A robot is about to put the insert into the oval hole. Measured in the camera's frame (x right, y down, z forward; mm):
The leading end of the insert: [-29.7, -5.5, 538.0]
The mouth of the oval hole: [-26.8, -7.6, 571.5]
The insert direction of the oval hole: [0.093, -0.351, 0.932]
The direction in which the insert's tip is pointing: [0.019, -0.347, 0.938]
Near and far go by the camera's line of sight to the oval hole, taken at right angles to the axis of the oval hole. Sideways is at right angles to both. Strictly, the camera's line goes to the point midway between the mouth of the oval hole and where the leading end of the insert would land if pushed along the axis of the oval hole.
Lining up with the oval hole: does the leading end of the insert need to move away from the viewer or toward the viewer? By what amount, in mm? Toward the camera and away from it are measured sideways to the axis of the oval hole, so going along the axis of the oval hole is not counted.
9 mm away
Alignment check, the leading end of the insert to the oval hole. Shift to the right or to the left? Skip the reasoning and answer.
Right
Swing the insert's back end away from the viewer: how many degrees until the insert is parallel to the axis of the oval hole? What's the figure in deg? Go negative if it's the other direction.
2
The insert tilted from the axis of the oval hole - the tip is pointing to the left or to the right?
Left
